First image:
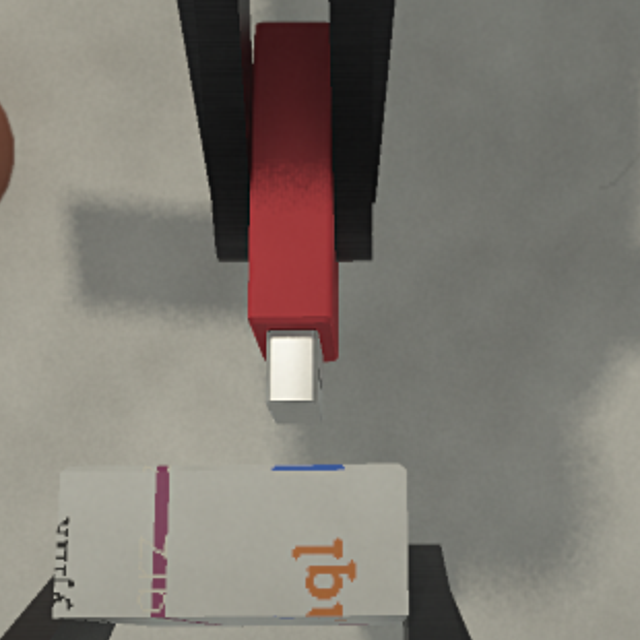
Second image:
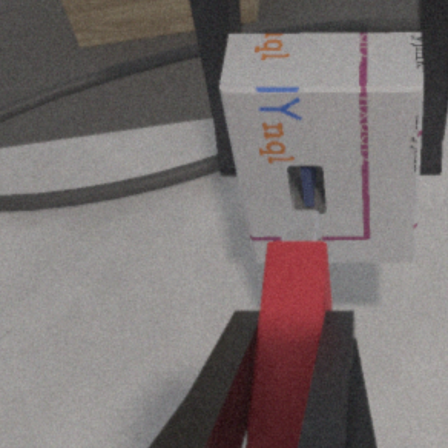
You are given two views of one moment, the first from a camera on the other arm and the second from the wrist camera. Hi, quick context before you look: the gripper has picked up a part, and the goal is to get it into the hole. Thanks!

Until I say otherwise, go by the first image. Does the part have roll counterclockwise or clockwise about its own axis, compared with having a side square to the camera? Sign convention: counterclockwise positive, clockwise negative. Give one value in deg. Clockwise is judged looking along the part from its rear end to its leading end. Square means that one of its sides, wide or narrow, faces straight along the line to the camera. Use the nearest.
-4
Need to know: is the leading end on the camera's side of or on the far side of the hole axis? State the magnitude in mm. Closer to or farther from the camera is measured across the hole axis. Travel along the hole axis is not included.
0.0 mm
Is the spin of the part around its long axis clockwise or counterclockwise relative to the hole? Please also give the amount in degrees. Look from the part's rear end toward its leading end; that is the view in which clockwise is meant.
0°
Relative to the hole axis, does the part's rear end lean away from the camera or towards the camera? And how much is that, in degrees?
0°
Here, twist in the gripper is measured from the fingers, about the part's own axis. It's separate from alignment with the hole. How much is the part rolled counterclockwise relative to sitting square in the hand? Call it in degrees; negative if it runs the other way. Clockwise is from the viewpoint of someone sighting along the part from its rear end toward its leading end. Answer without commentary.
0
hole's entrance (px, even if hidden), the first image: (294, 497)
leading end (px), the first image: (295, 414)
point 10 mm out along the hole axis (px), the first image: (295, 422)
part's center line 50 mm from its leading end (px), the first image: (298, 70)
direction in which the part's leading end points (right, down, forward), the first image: [0.01, 0.98, -0.21]
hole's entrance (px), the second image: (307, 190)
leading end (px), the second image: (304, 233)
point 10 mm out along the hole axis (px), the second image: (304, 228)
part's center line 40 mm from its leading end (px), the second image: (290, 422)
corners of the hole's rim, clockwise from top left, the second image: (286, 165), (322, 165), (327, 214), (292, 214)
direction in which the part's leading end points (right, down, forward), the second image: [0.01, -0.77, 0.64]
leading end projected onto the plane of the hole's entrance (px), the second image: (307, 190)
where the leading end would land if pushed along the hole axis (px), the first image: (294, 497)
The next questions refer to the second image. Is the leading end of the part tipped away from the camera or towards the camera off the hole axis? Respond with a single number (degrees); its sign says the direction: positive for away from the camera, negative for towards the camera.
0
